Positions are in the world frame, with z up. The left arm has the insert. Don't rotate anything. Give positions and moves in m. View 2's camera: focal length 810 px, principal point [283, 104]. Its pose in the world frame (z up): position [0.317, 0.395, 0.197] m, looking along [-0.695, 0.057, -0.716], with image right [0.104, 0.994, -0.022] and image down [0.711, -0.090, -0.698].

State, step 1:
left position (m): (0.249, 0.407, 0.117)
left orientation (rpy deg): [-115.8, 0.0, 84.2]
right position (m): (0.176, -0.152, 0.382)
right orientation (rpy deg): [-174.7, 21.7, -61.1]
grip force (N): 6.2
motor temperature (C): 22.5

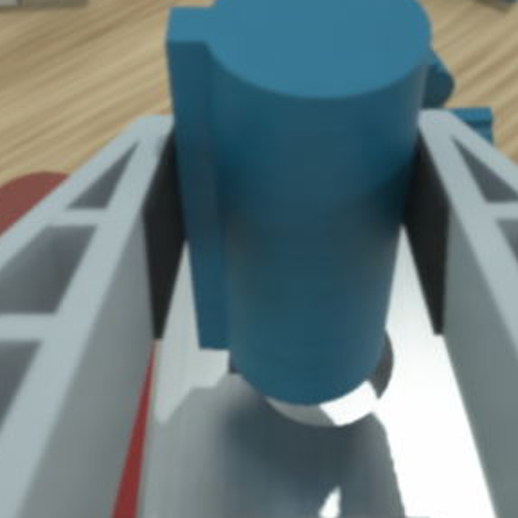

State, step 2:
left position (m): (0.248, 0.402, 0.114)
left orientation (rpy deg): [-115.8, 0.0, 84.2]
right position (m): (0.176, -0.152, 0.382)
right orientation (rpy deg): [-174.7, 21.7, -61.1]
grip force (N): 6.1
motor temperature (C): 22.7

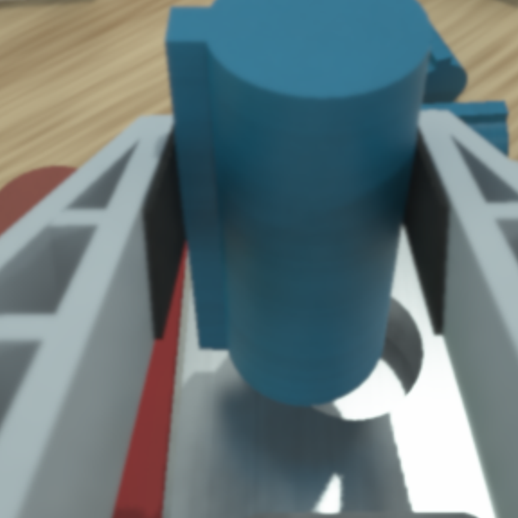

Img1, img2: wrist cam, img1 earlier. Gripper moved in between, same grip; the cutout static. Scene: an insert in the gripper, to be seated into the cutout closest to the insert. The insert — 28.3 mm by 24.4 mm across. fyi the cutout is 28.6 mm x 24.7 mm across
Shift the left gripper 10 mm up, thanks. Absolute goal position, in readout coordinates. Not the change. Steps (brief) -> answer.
Now at (0.248, 0.402, 0.114)
Move by (0.000, 0.000, 0.010)
x: 0.248 + 0.000 = 0.248
y: 0.402 + 0.000 = 0.402
z: 0.114 + 0.010 = 0.124
=> (0.248, 0.402, 0.124)
